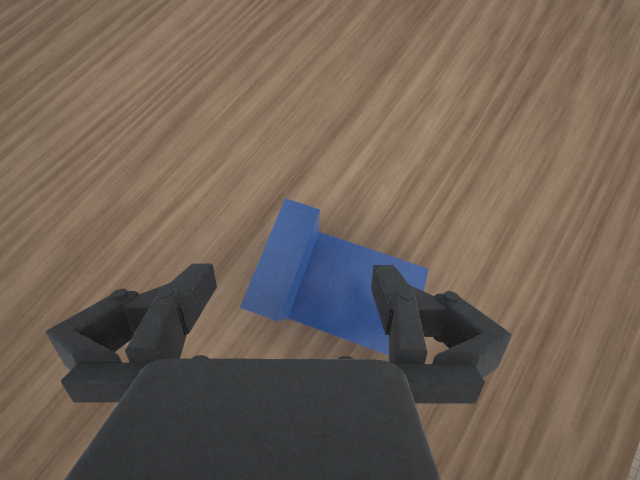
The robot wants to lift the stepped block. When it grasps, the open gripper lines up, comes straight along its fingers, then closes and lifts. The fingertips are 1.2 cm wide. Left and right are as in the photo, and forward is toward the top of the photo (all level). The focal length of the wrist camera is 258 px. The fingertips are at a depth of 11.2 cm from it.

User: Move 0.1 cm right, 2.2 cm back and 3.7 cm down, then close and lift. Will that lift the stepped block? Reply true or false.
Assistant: false
